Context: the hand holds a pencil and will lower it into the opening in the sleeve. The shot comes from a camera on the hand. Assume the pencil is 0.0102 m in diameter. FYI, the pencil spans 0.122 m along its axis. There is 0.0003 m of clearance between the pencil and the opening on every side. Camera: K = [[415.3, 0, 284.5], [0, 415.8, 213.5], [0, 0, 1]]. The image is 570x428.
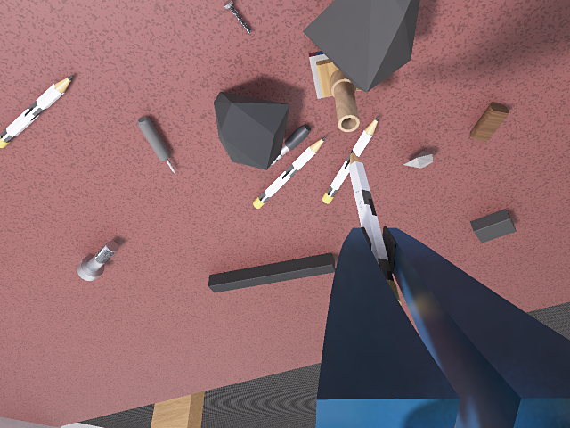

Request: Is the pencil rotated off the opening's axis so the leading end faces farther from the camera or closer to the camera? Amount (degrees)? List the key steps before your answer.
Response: If it were straight, the pencil would be seen about 44° from end-on
It's seen about 35° from end-on
Its tail end leans 44 - 35 = 9° closer to the camera, so its leading end points farther from the camera
So: 9° farther
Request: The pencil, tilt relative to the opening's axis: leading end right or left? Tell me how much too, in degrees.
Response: 3° left
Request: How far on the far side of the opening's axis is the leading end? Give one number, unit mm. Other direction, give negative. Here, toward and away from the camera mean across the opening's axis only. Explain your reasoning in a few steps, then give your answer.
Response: Leading end at (352, 150), opening at (349, 124)
Gap along the axis ≈ 35.8 mm
Pushed straight in, it lands at (346, 115)
Its miss has a component of 9.1 px closer to the camera
Scale that way ≈ 1.11 px/mm
Offset = 9.1 / 1.11 = 8.2 mm
So: -8.2
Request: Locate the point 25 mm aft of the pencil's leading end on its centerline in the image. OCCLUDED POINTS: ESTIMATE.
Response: (357, 173)
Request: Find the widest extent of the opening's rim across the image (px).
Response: 15
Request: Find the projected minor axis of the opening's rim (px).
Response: 12
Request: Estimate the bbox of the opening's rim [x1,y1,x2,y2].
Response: [341, 118, 356, 130]
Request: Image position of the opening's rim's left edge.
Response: (341, 125)
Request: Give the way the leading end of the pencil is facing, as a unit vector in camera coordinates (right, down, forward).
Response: [-0.01, -0.67, 0.74]
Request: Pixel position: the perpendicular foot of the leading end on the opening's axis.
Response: (354, 159)
